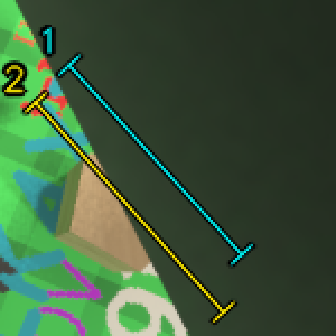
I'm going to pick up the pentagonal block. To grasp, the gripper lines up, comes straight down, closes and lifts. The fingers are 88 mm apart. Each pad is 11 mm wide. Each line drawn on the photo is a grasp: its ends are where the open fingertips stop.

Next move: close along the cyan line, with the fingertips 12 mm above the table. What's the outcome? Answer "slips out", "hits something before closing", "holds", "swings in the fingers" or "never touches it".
slips out
